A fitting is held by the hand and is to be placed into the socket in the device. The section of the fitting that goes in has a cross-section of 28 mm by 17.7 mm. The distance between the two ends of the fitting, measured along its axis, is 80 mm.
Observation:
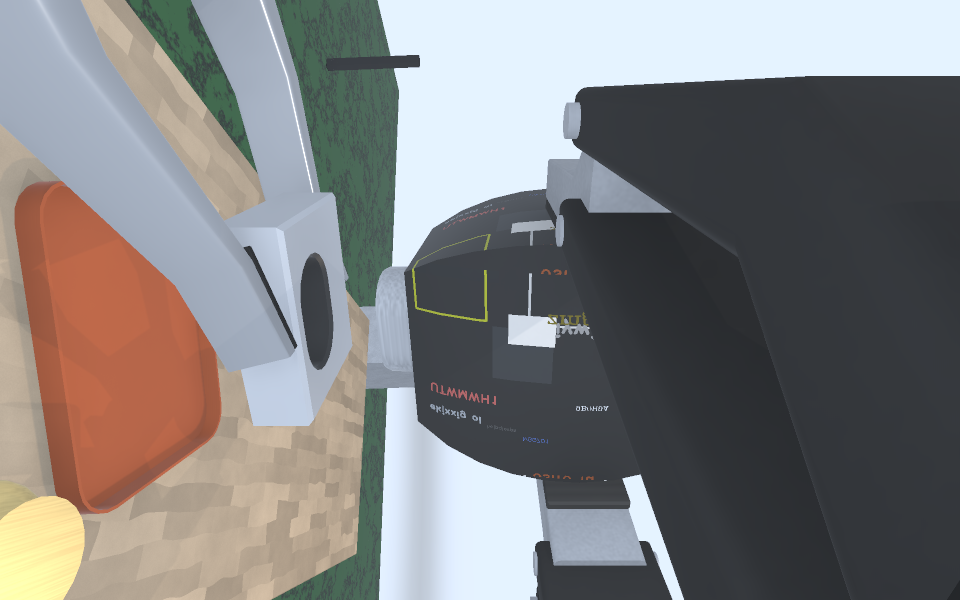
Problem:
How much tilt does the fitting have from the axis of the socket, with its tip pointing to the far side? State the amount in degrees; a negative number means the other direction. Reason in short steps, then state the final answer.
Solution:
Tip at (387, 319)
50 mm back along its center line: (584, 325)
If it were straight, that would be at (581, 319)
The difference has a component of 4.2 px to the near side
At about 0.84 px/mm, that's 4.2 / 0.84 = 5.0 mm
Its rear end leans asin(5.0 / 50) = 6° that way, so its tip points to the far side
=> 6

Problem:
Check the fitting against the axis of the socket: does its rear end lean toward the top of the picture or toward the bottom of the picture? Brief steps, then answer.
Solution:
Tip at (387, 319)
50 mm back along its center line: (584, 325)
If it were straight, that would be at (581, 319)
The difference has a component of 5.9 px toward the bottom of the picture
At about 3.95 px/mm, that's 5.9 / 3.95 = 1.5 mm
Its rear end leans asin(1.5 / 50) = 2° that way, so its tip points toward the top of the picture
=> Down

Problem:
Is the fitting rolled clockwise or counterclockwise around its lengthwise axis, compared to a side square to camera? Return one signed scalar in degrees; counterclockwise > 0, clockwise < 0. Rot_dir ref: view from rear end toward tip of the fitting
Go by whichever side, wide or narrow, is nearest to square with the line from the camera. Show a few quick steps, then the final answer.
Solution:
Across its tip, its midline runs from (382, 272) to (392, 362)
Square to the camera, that would run from (390, 268) to (385, 370)
So it's rolled about 28° counterclockwise
=> 28

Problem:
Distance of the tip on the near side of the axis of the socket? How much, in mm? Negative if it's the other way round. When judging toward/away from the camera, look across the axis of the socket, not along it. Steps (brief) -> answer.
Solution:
Tip at (387, 319), socket at (318, 312)
Gap along the axis ≈ 20.7 mm
Pushed straight in, it lands at (307, 319)
Its miss has a component of 10.5 px to the near side
Scale that way ≈ 1.3 px/mm
Offset = 10.5 / 1.3 = 8.1 mm
=> 8.1
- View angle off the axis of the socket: 71°
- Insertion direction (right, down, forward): [-1.00, 0.00, 0.00]
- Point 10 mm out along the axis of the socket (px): (354, 312)
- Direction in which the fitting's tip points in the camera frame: [-0.99, -0.03, 0.10]
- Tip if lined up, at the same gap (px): (393, 312)
